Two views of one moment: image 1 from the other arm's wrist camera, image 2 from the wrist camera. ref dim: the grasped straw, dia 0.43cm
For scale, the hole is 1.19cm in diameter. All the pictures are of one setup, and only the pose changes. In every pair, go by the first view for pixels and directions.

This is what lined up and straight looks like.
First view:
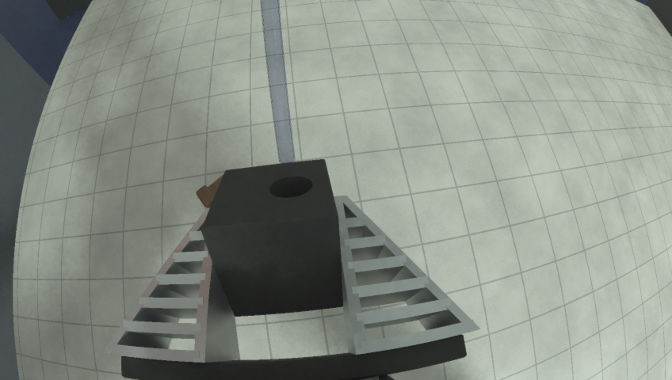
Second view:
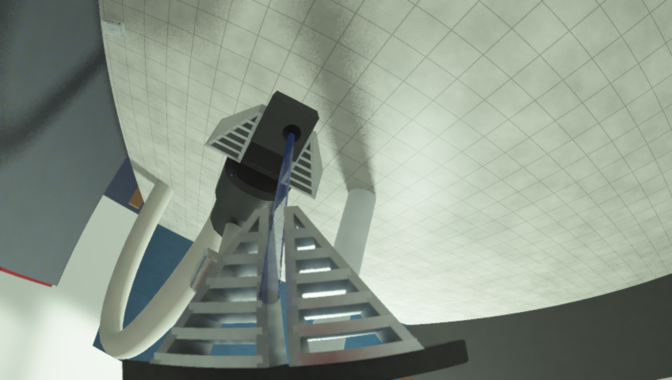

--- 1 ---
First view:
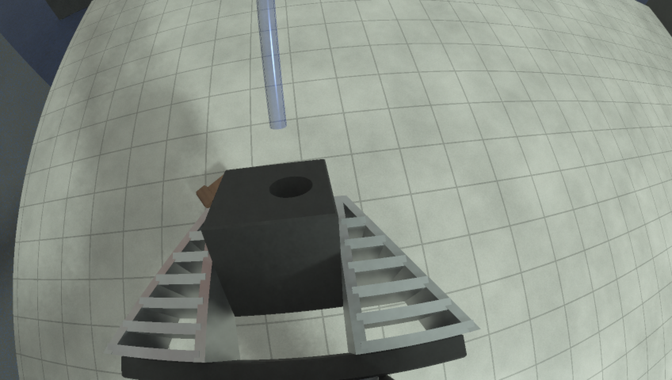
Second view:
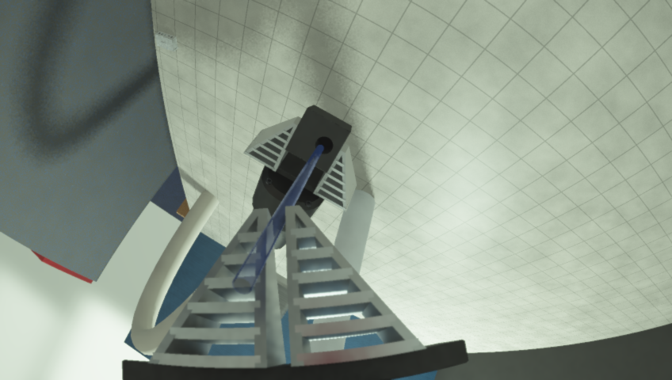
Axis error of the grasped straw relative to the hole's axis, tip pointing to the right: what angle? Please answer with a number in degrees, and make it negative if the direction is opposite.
0
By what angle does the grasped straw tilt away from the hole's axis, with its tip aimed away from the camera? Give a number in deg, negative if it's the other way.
0
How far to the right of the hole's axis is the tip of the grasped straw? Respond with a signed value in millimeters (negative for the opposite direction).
-1.1
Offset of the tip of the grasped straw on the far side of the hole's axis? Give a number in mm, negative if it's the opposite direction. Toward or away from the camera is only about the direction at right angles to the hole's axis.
1.0
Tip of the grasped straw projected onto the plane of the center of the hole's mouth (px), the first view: (286,185)
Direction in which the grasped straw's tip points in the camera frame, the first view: [0.05, 0.87, 0.48]

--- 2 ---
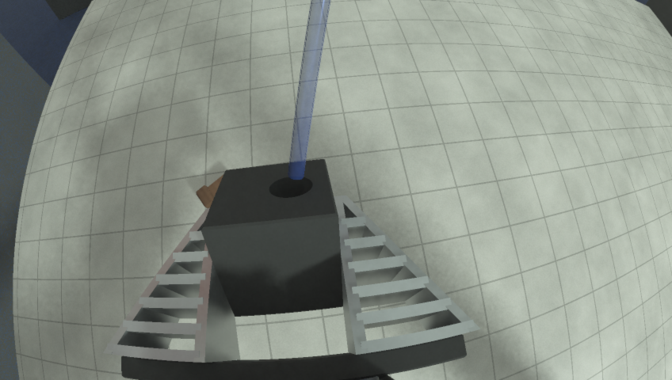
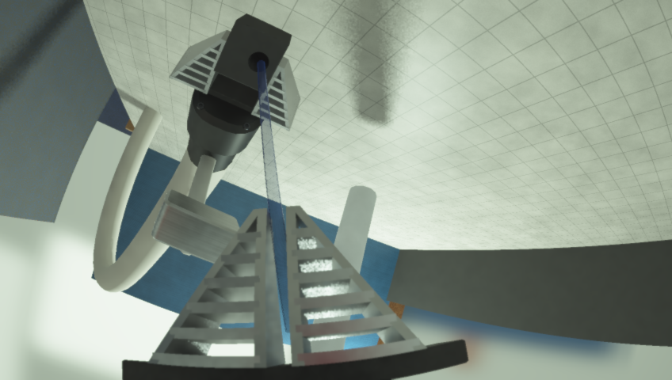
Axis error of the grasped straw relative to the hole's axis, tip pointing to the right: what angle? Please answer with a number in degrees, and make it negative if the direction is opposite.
-12
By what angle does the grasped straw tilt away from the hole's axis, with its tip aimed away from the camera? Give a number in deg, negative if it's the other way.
6
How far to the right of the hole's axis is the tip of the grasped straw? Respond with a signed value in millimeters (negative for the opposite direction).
1.7
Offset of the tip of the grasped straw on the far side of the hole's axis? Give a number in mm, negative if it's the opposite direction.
0.5
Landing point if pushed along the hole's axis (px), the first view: (297,184)
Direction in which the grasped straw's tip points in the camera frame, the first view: [-0.17, 0.83, 0.53]

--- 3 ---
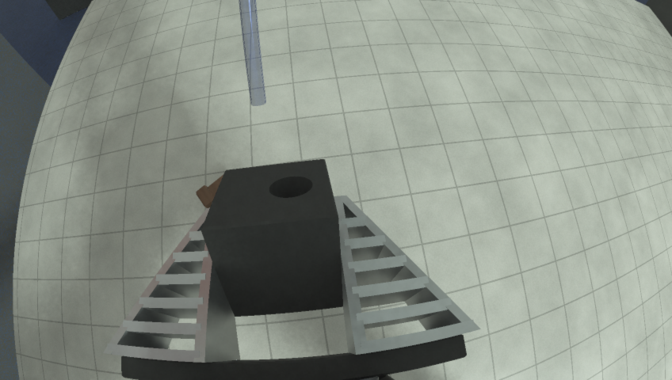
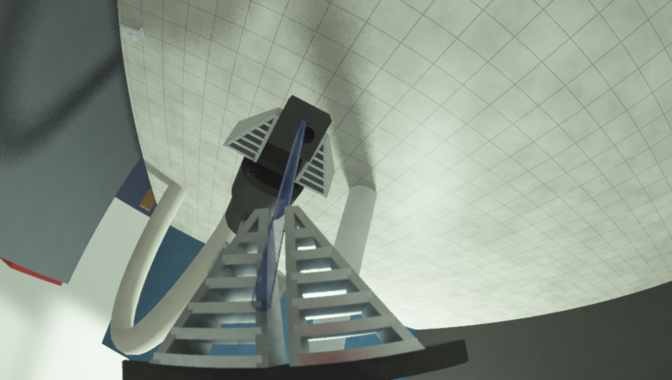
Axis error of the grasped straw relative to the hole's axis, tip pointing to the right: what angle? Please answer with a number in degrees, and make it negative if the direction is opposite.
0
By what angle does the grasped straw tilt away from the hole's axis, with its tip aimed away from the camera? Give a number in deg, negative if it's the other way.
6
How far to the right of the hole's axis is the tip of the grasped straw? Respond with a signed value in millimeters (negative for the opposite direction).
-5.4
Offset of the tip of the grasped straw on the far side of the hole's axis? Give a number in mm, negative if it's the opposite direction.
10.2
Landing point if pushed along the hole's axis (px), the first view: (269,173)
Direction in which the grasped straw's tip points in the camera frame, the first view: [0.03, 0.83, 0.56]
